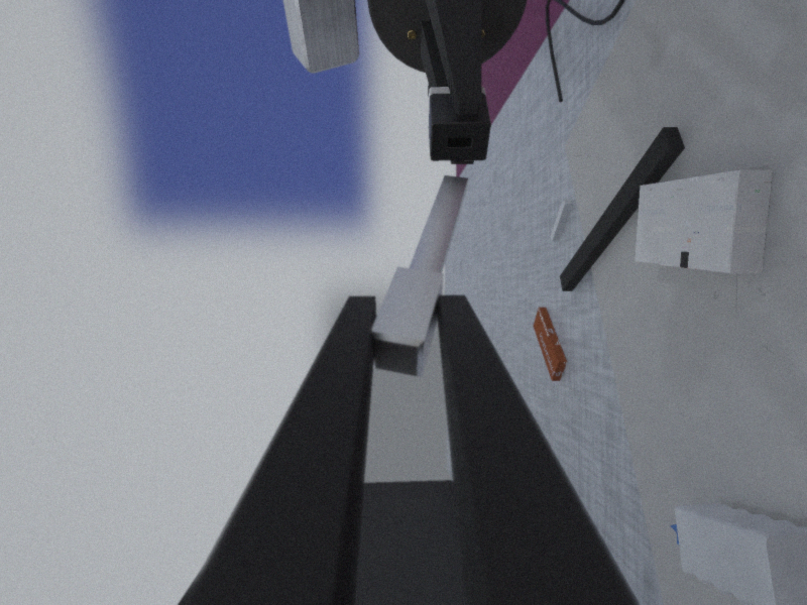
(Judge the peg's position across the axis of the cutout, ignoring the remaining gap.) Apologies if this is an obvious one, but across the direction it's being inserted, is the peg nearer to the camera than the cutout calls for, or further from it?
further

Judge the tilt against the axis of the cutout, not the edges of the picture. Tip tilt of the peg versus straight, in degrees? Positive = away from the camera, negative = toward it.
+13°

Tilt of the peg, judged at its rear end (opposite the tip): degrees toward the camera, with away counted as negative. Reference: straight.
13°

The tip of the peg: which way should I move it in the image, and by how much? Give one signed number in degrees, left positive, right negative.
12°

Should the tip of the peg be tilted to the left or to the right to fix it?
The tip should be tilted to the left.

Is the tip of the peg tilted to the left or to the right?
The tip is tilted to the right.

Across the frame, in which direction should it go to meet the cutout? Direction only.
right

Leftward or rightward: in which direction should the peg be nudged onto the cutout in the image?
Rightward

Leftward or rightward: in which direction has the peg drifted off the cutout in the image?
Leftward
